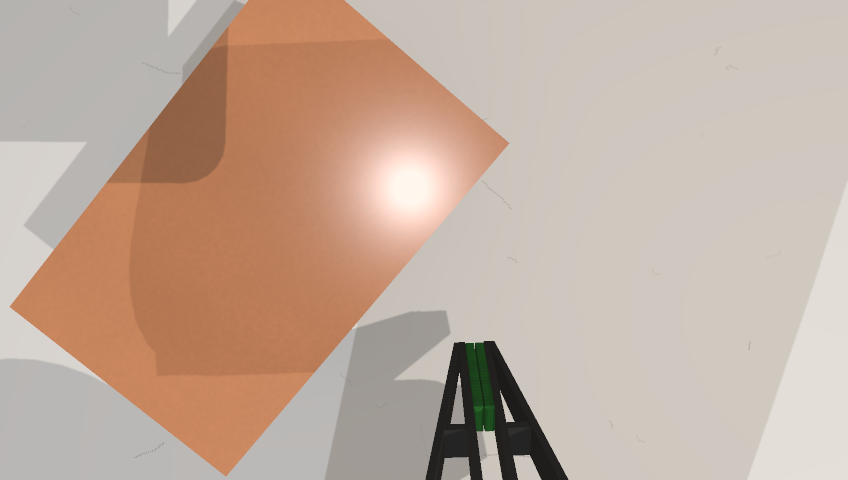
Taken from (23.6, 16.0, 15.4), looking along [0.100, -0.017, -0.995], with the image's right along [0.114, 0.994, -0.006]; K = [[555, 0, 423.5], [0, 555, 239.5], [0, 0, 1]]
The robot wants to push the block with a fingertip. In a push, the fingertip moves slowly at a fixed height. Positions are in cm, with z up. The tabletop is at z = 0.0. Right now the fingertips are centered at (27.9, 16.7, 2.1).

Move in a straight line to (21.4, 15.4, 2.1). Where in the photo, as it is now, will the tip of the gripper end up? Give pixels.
(388, 93)

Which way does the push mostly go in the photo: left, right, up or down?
up

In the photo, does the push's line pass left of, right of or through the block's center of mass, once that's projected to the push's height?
Right of it

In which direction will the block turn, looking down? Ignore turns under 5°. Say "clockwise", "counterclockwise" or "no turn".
counterclockwise
